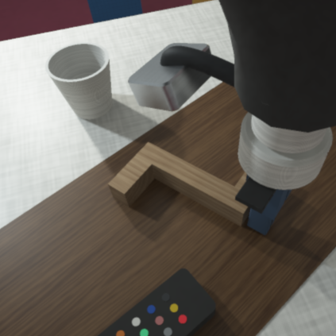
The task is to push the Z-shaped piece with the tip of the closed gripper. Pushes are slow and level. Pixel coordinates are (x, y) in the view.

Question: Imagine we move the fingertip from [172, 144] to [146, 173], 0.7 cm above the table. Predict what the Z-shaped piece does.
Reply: It slides, and turns counterclockwise by about 20° (seen from above).
